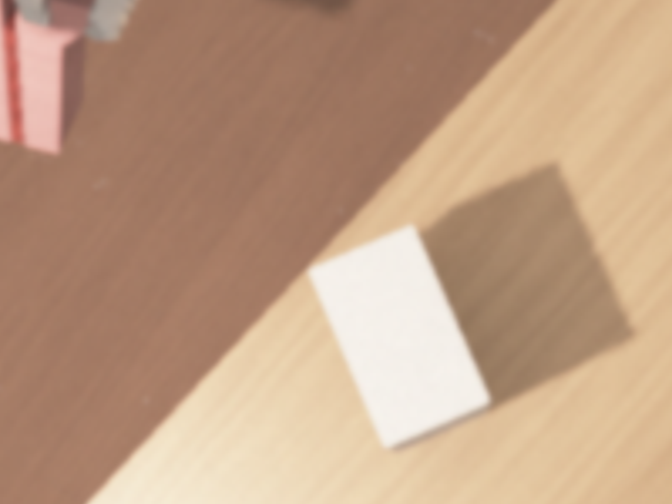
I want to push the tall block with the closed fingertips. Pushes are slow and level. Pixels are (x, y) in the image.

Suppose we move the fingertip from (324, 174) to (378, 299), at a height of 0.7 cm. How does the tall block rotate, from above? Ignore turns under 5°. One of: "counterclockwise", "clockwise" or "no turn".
no turn
